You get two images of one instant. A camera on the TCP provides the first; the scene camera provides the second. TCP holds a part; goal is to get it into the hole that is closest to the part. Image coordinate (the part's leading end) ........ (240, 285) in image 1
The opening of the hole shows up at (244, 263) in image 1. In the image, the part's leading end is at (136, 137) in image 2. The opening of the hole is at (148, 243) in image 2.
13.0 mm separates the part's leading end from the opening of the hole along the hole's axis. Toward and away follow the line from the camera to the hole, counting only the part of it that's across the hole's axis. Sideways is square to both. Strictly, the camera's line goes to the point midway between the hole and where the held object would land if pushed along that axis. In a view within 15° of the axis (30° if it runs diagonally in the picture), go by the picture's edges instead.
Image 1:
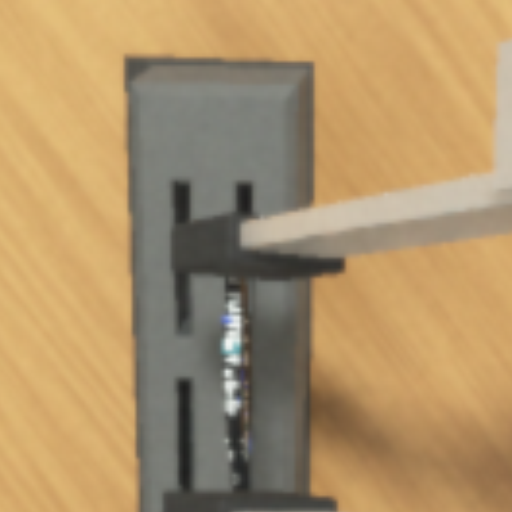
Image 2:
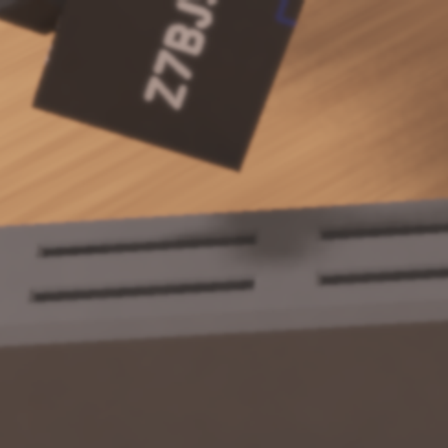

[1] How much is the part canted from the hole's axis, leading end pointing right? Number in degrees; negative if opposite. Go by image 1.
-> -15
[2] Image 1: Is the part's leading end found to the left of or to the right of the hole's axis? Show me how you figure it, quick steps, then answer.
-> Leading end at (240, 285), hole at (244, 263)
Gap along the axis ≈ 13.0 mm
Pushed straight in, it lands at (250, 263)
Its miss has a component of 5.9 px right
Scale that way ≈ 6.61 px/mm
Offset = 5.9 / 6.61 = 0.9 mm
Answer: Right
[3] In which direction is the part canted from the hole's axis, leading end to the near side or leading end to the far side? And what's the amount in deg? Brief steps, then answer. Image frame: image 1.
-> Leading end at (240, 285)
30 mm back along its center line: (236, 431)
If it were straight, that would be at (210, 348)
The difference has a component of 71.3 px to the far side
At about 7.31 px/mm, that's 71.3 / 7.31 = 9.8 mm
Its rear end leans asin(9.8 / 30) = 19° that way, so its leading end points to the near side
Answer: 19° to the near side
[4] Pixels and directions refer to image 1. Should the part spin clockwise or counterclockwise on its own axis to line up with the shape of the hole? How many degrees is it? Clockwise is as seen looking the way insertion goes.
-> 1° clockwise
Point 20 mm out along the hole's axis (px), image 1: (226, 298)
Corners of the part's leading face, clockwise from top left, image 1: (227, 218), (242, 218), (251, 348), (237, 348)
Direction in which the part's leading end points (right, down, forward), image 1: [-0.01, -0.70, 0.72]
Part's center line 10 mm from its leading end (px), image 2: (164, 56)
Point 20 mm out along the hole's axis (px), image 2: (128, 84)
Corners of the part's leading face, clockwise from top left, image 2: (31, 101), (239, 166), (239, 174), (30, 108)
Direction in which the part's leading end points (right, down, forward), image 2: [-0.33, 0.82, 0.47]
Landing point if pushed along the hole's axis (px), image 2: (148, 239)
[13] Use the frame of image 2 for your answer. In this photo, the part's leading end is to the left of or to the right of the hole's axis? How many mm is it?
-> 0.1 mm right
